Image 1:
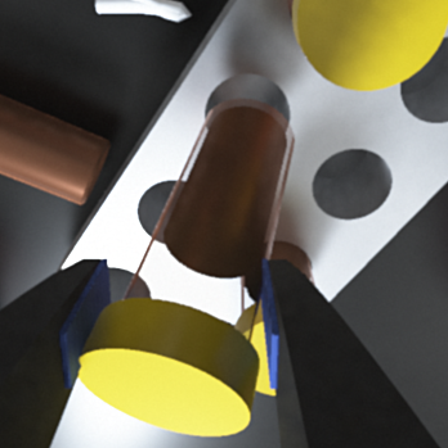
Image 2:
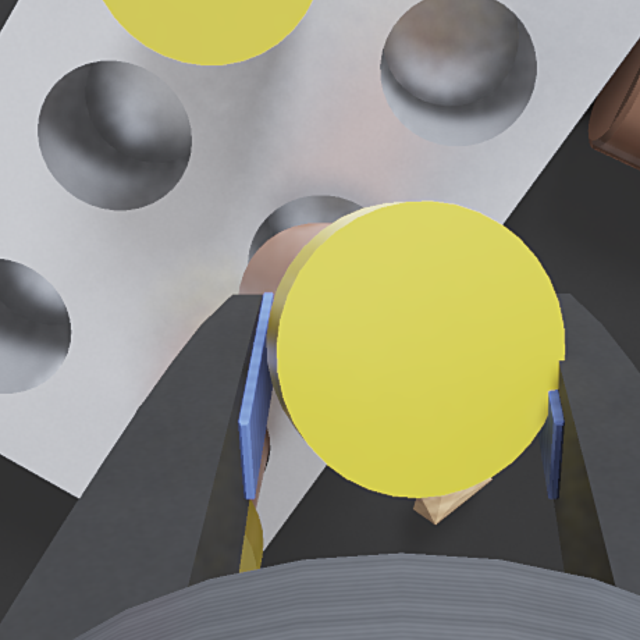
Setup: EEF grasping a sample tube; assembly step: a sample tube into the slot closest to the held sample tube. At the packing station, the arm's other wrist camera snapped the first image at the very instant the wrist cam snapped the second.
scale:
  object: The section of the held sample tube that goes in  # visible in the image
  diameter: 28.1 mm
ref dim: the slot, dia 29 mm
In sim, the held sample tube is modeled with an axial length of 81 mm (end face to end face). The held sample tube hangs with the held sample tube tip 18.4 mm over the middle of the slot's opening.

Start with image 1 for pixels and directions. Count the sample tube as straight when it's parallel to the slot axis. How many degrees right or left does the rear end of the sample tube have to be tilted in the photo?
14° right.
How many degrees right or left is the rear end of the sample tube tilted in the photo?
14° left.
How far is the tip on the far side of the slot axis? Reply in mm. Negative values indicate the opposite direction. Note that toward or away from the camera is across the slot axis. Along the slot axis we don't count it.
0.0
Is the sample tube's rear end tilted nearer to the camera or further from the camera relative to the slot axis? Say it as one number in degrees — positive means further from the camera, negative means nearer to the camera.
+16
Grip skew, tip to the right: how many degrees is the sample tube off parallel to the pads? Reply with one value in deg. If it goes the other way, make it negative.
+13
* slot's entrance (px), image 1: (247,116)
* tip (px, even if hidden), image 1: (248,135)
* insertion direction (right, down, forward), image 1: [0.00, -0.44, 0.90]
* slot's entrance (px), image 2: (322,266)
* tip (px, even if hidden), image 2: (316,301)
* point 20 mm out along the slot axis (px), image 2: (315,304)
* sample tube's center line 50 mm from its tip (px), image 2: (371,325)
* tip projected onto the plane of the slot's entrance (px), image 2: (322,266)
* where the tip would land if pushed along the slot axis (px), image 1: (247,116)
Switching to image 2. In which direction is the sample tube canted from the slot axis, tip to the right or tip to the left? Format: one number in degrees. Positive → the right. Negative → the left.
-9
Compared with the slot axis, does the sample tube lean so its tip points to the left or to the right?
left
